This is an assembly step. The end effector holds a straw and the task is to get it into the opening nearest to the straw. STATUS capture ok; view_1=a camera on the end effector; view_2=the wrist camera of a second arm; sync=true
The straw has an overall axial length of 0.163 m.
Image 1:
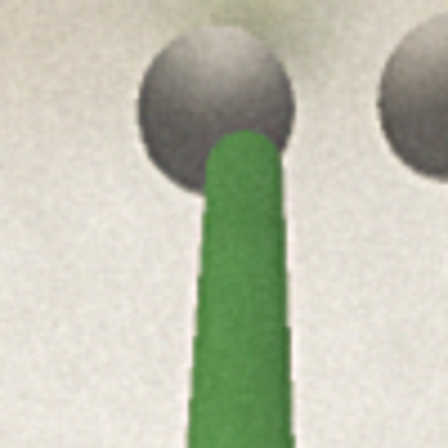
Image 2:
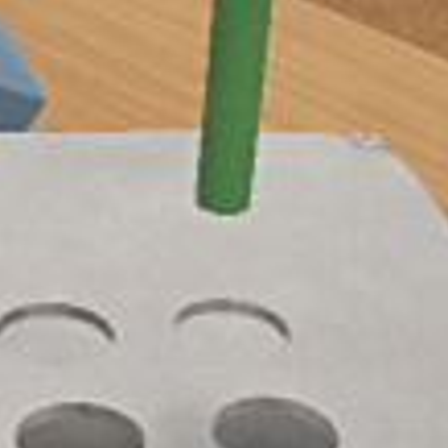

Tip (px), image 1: [244, 172]
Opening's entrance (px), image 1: [215, 114]
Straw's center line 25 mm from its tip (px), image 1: [243, 244]
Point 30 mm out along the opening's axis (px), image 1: [210, 188]
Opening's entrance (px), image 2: [231, 329]
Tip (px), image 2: [222, 202]
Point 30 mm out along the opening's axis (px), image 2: [253, 144]
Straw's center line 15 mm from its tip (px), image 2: [232, 105]
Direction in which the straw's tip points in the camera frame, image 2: [-0.01, 0.81, 0.59]
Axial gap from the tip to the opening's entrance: 2.03 cm
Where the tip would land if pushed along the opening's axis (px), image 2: [208, 325]
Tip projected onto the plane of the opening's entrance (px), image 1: [245, 123]
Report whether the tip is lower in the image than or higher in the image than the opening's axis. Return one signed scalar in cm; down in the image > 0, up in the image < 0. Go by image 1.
0.10
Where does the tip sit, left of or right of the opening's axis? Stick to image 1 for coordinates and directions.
Right
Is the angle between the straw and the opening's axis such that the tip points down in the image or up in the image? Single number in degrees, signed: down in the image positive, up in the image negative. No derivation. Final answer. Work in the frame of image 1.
0
